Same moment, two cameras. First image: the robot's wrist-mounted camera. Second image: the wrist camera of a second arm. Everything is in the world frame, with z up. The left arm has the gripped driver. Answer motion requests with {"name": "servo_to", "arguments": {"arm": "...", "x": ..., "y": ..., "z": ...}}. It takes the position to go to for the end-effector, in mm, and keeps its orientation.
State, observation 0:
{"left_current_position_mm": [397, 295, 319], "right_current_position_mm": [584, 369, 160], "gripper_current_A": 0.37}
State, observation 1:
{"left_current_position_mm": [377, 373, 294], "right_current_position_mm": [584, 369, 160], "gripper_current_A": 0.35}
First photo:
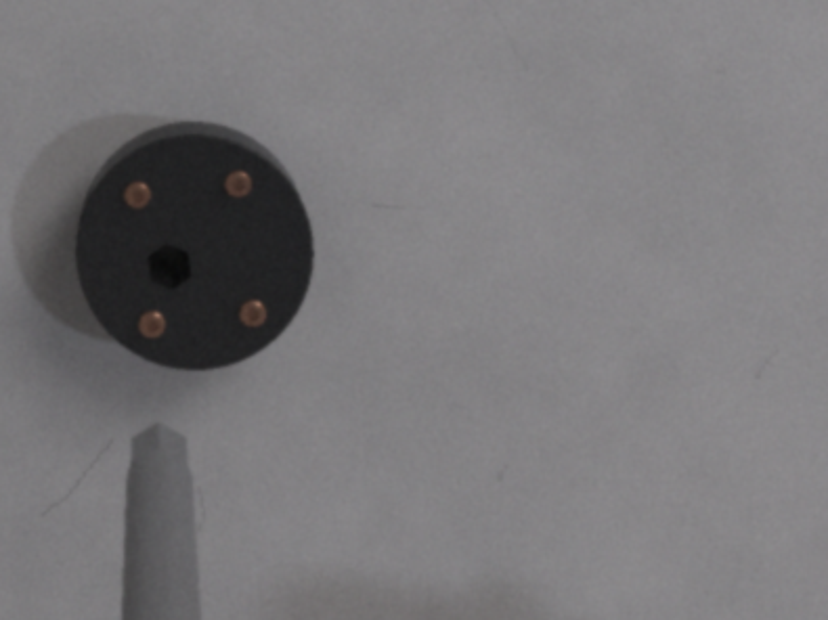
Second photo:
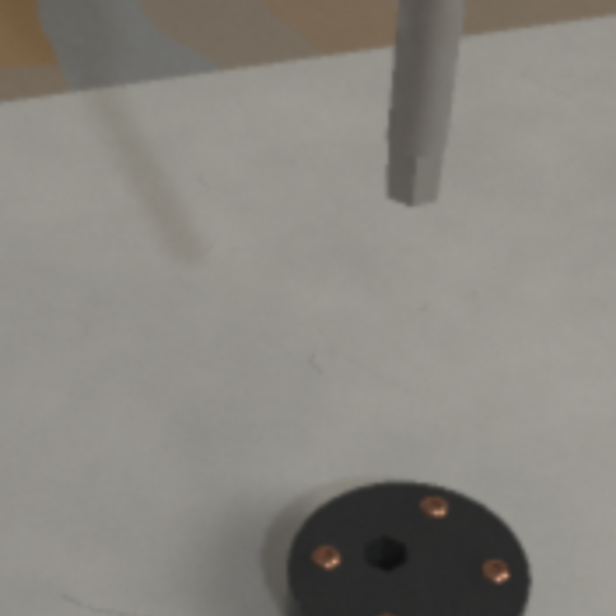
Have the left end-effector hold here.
{"name": "servo_to", "arguments": {"arm": "left", "x": 377, "y": 373, "z": 294}}
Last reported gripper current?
0.35 A
